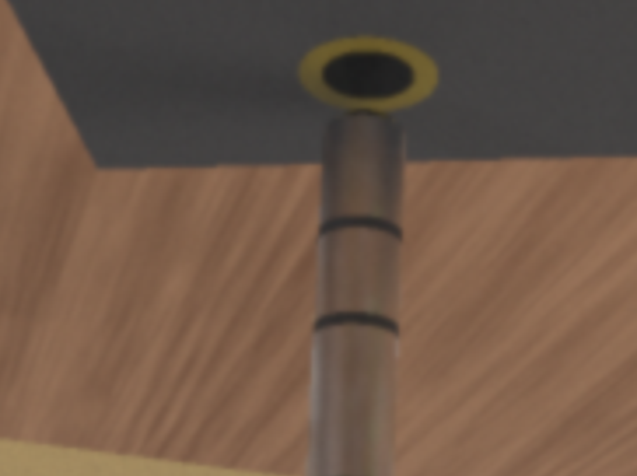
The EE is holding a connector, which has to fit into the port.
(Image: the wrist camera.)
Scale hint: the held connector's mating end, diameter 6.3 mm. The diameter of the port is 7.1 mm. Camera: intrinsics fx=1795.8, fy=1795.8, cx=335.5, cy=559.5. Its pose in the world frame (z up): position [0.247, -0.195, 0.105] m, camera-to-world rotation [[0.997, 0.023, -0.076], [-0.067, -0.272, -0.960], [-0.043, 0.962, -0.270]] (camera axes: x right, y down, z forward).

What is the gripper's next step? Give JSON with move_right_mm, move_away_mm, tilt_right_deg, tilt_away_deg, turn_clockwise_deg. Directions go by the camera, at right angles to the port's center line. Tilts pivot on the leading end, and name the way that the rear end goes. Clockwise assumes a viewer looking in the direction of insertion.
{"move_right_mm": 0.1, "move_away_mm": -2.9, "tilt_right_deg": 0, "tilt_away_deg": -3, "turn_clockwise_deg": 0}
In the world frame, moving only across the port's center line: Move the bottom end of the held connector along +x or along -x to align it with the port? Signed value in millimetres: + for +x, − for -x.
0.3
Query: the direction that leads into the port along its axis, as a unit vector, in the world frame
[0.00, 0.00, -1.00]
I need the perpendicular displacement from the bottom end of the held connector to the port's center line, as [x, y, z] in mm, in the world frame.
[0.3, 2.9, 0.0]
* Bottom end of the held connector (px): (365, 122)
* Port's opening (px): (368, 75)
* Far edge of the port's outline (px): (367, 99)
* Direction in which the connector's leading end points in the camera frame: [0.04, -0.97, 0.23]
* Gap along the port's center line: 2.3 mm
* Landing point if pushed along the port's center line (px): (366, 95)
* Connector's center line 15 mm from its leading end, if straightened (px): (357, 304)
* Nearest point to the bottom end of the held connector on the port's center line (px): (367, 103)
